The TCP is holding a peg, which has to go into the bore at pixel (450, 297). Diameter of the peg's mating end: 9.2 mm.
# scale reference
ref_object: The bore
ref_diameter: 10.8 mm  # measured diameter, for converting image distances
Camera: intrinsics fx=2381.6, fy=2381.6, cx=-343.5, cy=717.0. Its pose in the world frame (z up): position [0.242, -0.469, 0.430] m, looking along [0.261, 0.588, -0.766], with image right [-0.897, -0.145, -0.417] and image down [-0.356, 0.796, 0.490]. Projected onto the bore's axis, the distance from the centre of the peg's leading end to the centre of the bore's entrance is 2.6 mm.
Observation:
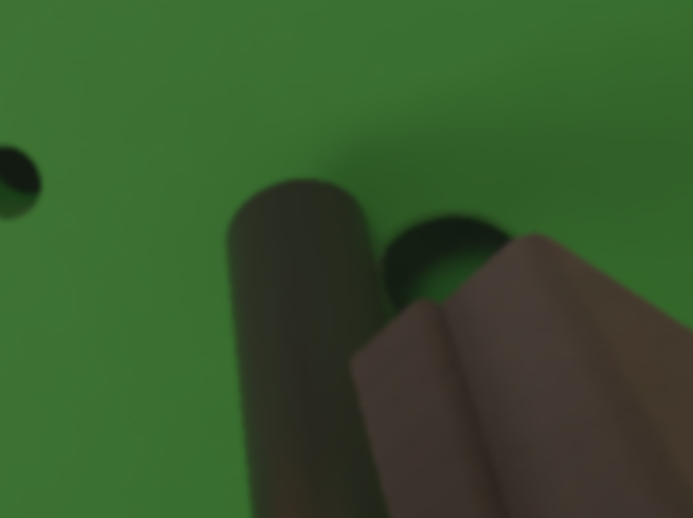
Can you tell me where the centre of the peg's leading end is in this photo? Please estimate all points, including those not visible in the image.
[295, 231]

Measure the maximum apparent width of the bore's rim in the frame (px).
169 px

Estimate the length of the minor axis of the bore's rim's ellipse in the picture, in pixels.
153 px

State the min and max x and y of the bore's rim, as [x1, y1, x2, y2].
[368, 219, 536, 373]

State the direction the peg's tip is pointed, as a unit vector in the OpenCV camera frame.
[0.12, -0.70, 0.71]

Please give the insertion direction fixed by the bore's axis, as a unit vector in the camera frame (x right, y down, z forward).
[0.42, -0.49, 0.77]

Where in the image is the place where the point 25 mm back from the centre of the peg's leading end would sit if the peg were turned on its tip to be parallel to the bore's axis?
[204, 374]

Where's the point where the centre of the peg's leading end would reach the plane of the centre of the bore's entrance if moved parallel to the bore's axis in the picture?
[303, 218]

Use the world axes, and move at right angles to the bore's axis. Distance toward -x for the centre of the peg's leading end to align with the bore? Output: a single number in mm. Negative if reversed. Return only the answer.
10.8

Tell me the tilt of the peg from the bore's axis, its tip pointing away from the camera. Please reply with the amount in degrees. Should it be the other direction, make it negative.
-6

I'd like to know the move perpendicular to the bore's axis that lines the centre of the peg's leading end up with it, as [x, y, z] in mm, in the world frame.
[-10.8, 2.2, 0.0]

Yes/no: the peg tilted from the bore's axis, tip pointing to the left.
yes

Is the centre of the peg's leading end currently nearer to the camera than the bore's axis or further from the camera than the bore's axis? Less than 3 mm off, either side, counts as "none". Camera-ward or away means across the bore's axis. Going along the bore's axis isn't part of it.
none

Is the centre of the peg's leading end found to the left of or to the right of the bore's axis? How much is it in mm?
left, 11.0 mm

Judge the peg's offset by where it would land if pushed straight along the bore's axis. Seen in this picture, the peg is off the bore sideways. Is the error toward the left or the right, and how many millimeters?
Toward the left, 11.0 mm

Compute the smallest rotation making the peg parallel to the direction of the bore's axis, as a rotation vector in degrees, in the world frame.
[9, 19, 0]

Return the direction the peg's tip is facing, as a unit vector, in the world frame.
[0.33, -0.15, -0.93]
